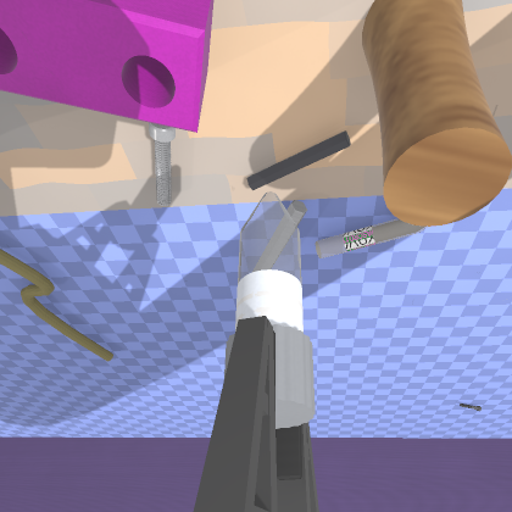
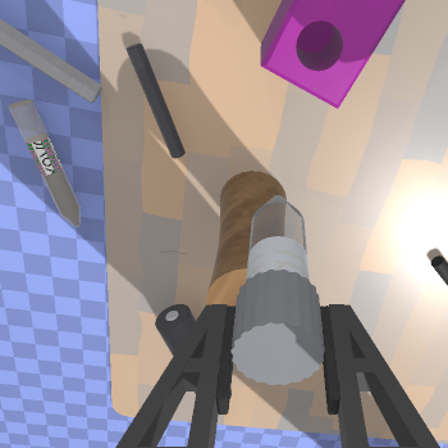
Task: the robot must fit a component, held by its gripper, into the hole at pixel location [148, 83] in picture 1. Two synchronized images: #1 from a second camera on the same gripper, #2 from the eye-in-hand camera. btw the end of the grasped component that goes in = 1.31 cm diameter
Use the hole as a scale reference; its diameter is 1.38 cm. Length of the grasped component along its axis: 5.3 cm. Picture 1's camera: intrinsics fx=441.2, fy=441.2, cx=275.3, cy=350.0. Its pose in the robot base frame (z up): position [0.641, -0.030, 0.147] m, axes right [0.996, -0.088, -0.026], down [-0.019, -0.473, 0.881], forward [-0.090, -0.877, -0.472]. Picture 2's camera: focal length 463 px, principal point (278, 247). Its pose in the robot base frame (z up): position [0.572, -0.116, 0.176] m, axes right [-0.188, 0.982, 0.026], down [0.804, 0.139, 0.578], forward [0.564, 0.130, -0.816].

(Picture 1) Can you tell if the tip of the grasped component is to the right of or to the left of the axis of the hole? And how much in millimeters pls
Right, 32.9 mm
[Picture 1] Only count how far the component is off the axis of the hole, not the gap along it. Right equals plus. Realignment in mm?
-32.9 mm
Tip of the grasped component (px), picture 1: (270, 197)
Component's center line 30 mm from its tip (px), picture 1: (269, 307)
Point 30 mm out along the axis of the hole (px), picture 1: (127, 160)
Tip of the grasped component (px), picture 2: (277, 200)
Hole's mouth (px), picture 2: (319, 46)
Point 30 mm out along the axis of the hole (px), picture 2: (331, 75)
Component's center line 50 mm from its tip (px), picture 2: (277, 344)
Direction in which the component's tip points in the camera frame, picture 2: [0.00, -0.59, 0.80]
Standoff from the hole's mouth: 36.3 mm
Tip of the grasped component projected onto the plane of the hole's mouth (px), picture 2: (275, 145)
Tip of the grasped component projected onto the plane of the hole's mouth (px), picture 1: (274, 100)
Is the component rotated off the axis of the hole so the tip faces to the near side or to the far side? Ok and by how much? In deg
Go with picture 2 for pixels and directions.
Near side, 1°
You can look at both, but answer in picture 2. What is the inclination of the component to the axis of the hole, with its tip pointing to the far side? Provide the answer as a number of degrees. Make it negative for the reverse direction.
-1
